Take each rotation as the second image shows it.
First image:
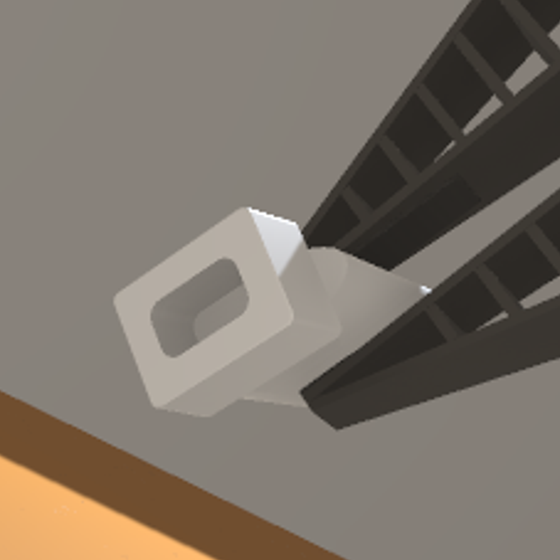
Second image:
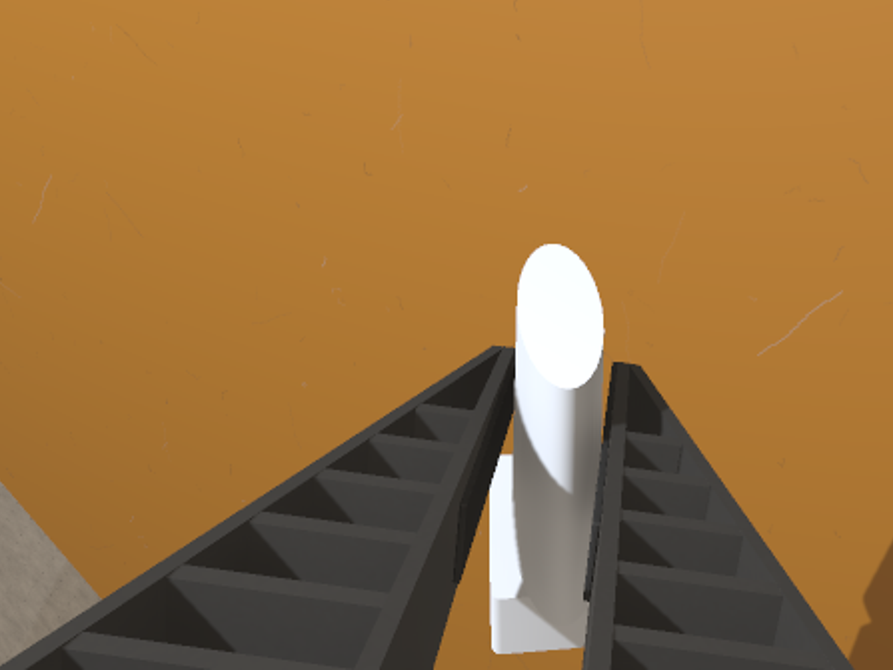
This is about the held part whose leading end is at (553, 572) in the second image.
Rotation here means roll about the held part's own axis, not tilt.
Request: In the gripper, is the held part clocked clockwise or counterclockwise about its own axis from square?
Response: Counterclockwise
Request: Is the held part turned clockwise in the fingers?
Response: No
